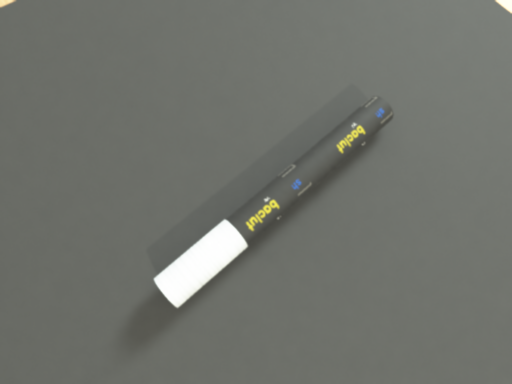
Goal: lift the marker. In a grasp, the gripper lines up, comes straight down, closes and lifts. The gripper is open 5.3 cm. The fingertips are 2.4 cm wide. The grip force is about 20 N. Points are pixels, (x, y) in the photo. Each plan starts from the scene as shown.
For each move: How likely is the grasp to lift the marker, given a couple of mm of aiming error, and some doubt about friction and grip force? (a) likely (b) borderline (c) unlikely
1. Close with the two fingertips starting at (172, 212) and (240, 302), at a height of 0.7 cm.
a
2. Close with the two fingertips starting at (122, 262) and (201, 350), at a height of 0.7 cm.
a
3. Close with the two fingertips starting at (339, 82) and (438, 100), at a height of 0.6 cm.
c
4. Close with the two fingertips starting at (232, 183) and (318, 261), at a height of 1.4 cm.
c
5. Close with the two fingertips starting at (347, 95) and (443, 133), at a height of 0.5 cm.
b
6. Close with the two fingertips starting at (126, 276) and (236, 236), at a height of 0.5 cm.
c
